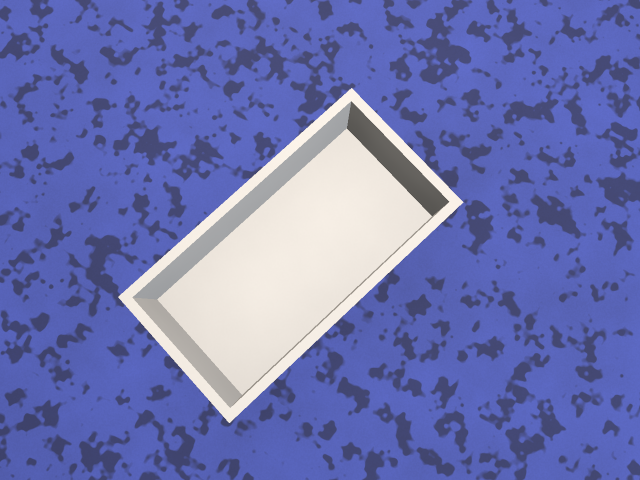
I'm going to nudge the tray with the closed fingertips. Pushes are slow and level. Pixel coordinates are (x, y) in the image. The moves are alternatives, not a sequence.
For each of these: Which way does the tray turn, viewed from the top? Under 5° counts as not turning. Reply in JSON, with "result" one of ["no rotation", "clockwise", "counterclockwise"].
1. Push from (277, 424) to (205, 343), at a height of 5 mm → {"result": "clockwise"}
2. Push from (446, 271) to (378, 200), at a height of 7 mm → {"result": "counterclockwise"}
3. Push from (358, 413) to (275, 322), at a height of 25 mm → {"result": "clockwise"}
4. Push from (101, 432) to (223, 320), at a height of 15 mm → {"result": "no rotation"}
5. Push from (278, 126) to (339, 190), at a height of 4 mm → {"result": "clockwise"}
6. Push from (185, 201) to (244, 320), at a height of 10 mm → {"result": "counterclockwise"}
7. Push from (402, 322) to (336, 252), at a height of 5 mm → {"result": "counterclockwise"}
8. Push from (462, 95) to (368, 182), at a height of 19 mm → {"result": "no rotation"}
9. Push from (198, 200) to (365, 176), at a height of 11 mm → {"result": "clockwise"}
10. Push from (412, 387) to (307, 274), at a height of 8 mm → {"result": "no rotation"}
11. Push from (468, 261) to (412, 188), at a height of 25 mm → {"result": "counterclockwise"}
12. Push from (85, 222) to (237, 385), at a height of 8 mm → {"result": "counterclockwise"}
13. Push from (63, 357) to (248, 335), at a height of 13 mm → {"result": "counterclockwise"}
